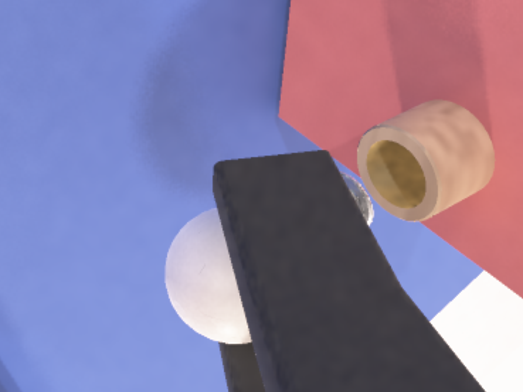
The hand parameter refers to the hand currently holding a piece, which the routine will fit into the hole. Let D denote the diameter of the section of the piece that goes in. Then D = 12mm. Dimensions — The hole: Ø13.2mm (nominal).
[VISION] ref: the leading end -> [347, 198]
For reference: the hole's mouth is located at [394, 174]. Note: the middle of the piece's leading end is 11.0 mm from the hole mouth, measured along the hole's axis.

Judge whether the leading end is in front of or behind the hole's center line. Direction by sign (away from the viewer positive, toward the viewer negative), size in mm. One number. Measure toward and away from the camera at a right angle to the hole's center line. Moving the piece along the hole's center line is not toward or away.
0.0
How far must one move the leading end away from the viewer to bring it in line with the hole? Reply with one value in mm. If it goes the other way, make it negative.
0.0
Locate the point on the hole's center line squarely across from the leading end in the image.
[347, 198]
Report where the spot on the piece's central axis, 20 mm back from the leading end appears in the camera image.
[259, 256]
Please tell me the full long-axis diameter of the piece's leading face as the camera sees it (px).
68 px
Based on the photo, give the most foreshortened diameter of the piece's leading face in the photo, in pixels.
39 px
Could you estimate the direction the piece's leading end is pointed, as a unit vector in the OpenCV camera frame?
[0.83, -0.47, 0.31]
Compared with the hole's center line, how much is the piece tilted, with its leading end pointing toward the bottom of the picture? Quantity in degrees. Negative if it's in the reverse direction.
-5
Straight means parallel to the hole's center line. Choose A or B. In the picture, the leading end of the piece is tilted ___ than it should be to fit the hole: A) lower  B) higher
B
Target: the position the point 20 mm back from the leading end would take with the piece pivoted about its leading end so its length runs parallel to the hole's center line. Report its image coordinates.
[253, 246]
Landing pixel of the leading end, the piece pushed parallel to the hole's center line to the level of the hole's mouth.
[394, 174]
